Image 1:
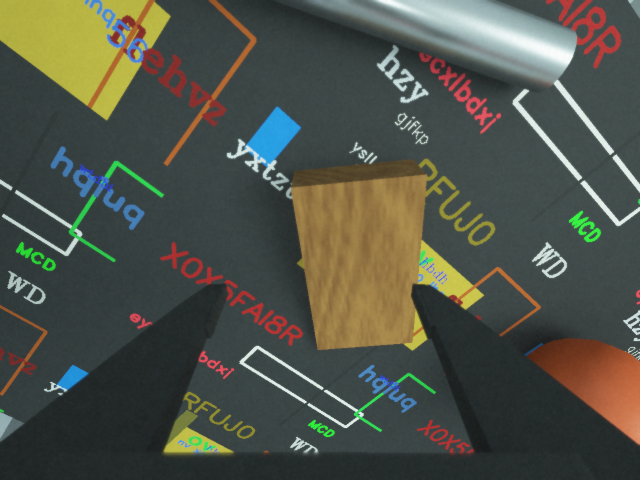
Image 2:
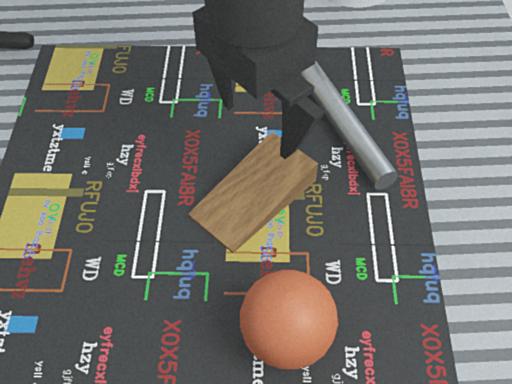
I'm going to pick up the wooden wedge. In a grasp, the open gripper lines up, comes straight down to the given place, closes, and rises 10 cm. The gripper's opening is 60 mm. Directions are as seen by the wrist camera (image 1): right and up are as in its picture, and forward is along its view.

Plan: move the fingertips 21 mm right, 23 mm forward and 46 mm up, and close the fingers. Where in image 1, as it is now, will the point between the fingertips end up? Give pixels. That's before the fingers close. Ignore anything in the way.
(373, 161)

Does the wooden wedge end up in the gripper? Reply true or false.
false

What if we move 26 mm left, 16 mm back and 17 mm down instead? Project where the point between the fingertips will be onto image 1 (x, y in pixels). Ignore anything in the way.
(228, 357)

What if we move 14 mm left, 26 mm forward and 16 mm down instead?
(283, 321)
